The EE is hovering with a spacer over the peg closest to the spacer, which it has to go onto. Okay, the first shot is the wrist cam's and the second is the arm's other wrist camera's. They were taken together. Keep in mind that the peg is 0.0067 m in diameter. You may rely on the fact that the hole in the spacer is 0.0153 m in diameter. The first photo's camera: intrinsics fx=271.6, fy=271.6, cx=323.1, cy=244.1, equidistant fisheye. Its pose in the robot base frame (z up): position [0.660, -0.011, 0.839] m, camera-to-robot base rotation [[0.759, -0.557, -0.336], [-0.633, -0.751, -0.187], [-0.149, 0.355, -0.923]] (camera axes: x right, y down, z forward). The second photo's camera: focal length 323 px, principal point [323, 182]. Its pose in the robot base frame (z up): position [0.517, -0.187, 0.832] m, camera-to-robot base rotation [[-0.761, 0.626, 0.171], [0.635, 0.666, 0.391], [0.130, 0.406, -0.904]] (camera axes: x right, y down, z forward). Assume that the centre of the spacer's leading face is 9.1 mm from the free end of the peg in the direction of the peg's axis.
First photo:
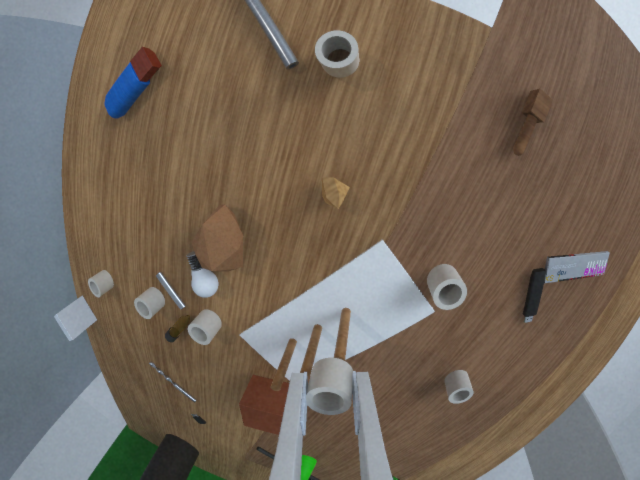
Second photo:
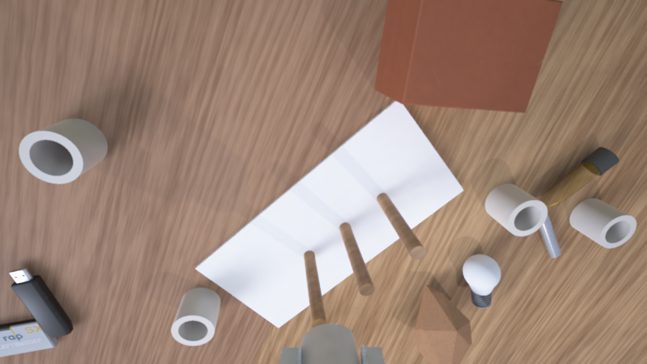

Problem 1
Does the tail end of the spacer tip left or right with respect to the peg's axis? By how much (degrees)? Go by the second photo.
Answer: 1 deg left
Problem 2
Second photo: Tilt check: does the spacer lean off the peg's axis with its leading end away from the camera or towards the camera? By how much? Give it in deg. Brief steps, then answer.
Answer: If it were straight, the spacer would be seen about 51° from end-on
It's seen about 54° from end-on
Its tail end leans 54 - 51 = 3° away from the camera, so its leading end points towards the camera
=> 3 deg towards
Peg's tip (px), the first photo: [338, 360]
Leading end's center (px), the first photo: [332, 372]
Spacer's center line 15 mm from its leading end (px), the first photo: [329, 392]
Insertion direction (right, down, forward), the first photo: [0.15, -0.35, 0.92]
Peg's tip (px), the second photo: [319, 324]
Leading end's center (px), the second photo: [327, 341]
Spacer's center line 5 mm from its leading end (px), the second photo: [329, 352]
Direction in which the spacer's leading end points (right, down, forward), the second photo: [-0.11, -0.45, 0.89]
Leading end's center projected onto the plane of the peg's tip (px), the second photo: [324, 323]
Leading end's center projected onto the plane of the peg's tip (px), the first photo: [334, 360]
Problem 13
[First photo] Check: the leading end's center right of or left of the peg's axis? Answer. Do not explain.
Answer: Left
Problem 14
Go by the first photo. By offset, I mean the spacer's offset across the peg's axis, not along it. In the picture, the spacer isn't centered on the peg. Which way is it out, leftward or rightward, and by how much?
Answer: Leftward, 2.4 mm
